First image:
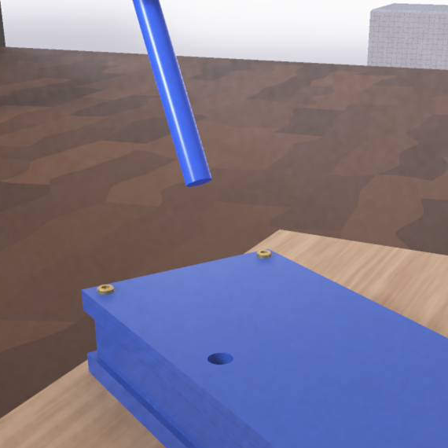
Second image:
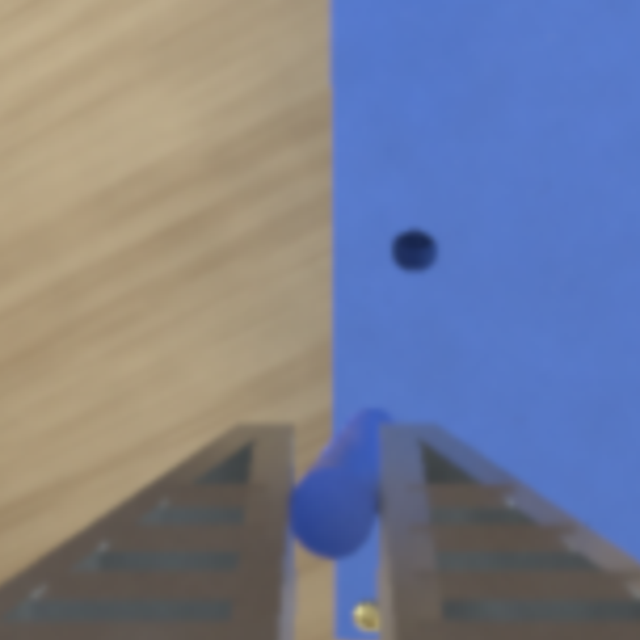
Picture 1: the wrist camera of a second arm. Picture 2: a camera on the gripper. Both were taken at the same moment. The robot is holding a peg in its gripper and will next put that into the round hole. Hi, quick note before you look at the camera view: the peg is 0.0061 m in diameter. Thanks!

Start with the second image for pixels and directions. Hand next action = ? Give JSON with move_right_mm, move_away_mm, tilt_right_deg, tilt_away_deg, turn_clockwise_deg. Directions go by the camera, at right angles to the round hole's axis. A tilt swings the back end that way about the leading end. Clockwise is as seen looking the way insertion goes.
{"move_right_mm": 3.7, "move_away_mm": 1.9, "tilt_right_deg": 2, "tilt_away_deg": 30, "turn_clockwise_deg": 0}
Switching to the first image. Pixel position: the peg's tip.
(199, 182)
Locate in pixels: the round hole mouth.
(220, 358)
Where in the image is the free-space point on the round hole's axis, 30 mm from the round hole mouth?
(218, 246)
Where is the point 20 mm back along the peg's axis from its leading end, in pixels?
(175, 100)
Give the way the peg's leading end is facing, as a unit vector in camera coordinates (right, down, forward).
[0.28, 0.96, -0.03]
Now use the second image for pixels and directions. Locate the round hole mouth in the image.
(414, 251)
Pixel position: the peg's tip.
(371, 437)
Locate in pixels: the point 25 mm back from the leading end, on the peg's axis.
(357, 463)
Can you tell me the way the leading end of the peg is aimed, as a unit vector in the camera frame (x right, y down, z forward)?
[0.07, 0.20, 0.98]
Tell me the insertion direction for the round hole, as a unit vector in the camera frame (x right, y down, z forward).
[0.07, -0.31, 0.95]
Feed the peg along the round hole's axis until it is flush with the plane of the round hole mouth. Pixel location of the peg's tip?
(388, 236)
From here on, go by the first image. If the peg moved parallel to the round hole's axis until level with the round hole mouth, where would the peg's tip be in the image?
(203, 359)
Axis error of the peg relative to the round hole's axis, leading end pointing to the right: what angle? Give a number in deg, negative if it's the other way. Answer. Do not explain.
15
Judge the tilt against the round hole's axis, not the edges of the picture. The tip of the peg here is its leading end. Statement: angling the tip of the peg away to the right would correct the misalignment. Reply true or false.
false
